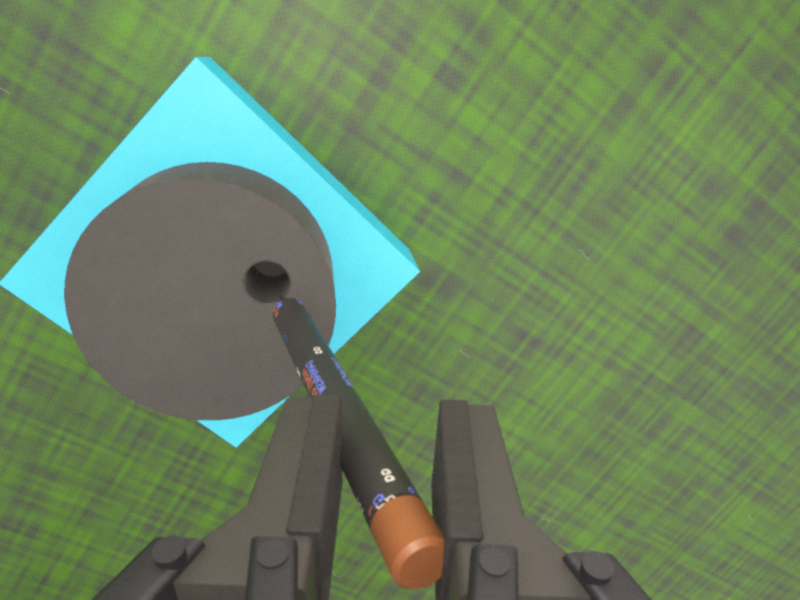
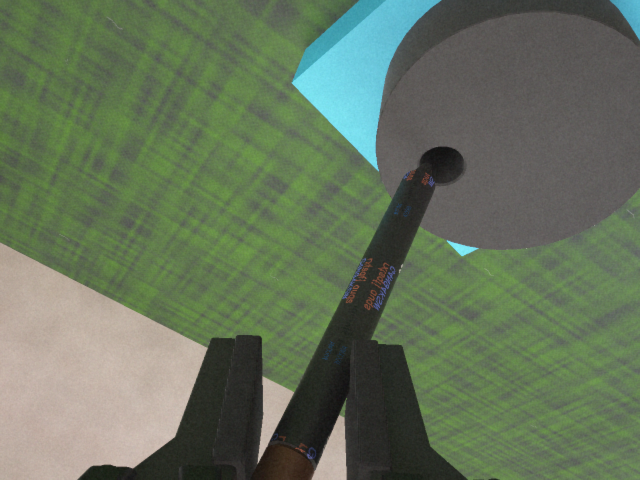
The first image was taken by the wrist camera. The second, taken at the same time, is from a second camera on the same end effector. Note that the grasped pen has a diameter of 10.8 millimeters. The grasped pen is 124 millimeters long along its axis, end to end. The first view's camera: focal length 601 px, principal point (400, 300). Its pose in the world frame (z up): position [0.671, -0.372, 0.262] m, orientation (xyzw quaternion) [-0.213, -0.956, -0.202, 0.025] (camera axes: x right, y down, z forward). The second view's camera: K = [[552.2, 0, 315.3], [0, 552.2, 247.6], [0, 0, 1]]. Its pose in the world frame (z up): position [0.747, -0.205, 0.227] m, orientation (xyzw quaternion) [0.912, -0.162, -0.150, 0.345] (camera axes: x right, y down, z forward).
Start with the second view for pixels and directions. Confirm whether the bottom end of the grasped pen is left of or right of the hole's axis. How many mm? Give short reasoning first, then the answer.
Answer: Leading end at (429, 161), hole at (441, 166)
Gap along the axis ≈ 3.8 mm
Pushed straight in, it lands at (429, 155)
Its miss has a component of 12.2 px left
Scale that way ≈ 2.98 px/mm
Offset = 12.2 / 2.98 = 4.1 mm
=> left, 4.1 mm

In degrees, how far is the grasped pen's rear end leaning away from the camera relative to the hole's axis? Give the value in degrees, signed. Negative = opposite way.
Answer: -2

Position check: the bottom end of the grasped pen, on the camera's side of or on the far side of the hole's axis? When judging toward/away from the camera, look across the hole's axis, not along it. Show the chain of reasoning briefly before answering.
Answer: The second view: leading end at (429, 161), hole at (441, 166)
The first view: leading end at (281, 298), hole at (267, 283)
Let g be the gap along the axis, d the offset away from the second view's camera, and s the offset to the right in the second view
s ≈ -4.1 mm
In the second view it looks -1.9 mm out along the axis: 0.57 g + 0.82 d + 0.01 s = -1.9
In the first view it looks 4.0 mm out along the axis: 0.36 g - 0.86 d + 0.36 s = 4.0
Solving: g = 3.7 mm, d = -4.8 mm
=> camera's side

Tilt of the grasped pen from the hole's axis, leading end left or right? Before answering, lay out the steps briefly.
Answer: Leading end at (429, 161)
50 mm back along its center line: (384, 257)
If it were straight, that would be at (426, 265)
The difference has a component of 42.2 px left
At about 3.7 px/mm, that's 42.2 / 3.7 = 11.4 mm
Its rear end leans asin(11.4 / 50) = 13° that way, so its leading end points right
=> right

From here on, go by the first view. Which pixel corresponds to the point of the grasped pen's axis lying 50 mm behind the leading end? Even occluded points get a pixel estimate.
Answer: (316, 363)

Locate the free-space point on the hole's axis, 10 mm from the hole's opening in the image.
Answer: (264, 294)

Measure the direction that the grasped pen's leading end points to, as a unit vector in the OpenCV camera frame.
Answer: [-0.36, -0.36, 0.86]

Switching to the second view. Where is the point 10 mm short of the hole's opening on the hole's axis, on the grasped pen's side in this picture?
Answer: (441, 183)

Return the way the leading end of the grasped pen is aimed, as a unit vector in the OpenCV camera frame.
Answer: [0.38, -0.63, 0.67]

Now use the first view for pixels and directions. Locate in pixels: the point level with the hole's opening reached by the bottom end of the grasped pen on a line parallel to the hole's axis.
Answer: (281, 294)
